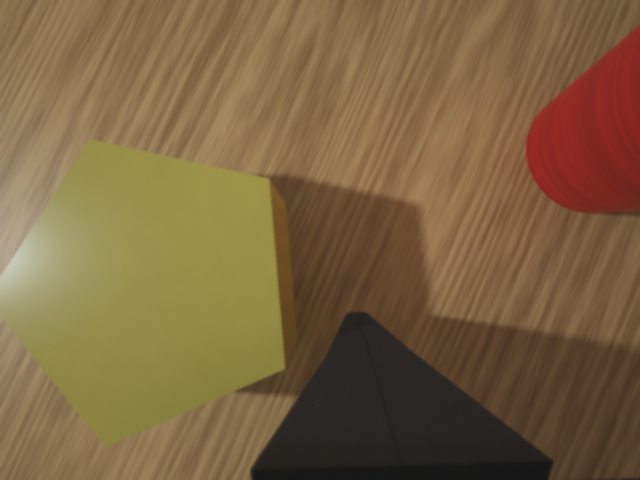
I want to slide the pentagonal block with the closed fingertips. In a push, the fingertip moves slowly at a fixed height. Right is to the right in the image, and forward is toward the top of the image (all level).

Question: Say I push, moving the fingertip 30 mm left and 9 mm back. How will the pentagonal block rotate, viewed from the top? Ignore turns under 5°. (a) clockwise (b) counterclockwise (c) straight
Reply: a

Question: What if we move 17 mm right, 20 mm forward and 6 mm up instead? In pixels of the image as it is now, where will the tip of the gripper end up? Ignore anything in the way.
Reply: (412, 254)
